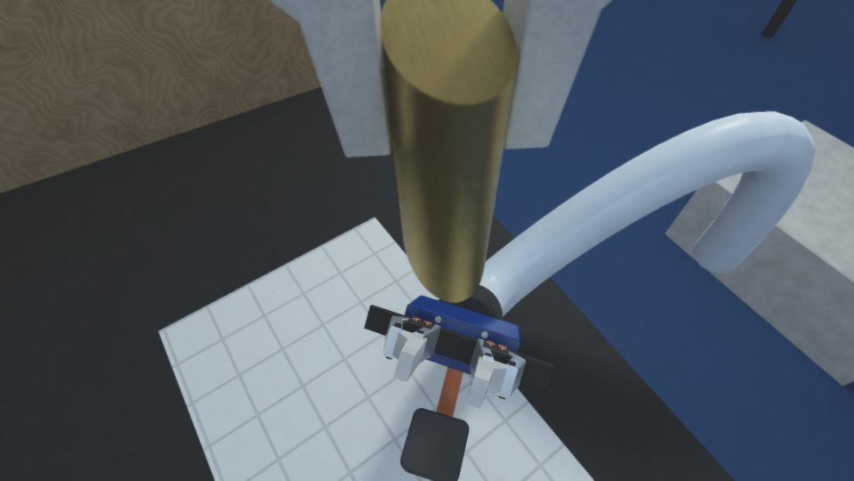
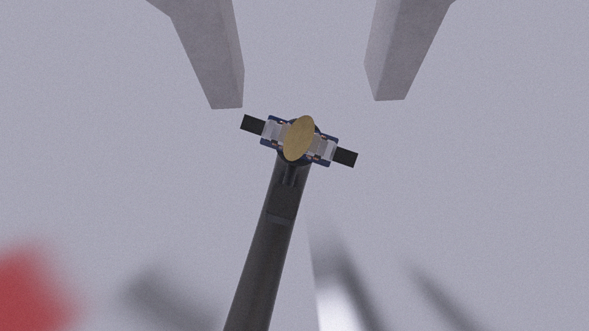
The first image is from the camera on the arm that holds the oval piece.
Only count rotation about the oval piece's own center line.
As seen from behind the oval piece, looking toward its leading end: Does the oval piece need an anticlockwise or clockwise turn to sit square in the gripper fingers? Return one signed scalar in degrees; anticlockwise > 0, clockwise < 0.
-7
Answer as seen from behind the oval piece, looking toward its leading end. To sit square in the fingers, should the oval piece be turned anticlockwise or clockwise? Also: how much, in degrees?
7° clockwise
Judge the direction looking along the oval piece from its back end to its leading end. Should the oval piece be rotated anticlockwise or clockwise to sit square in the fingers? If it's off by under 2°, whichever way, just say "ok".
Clockwise
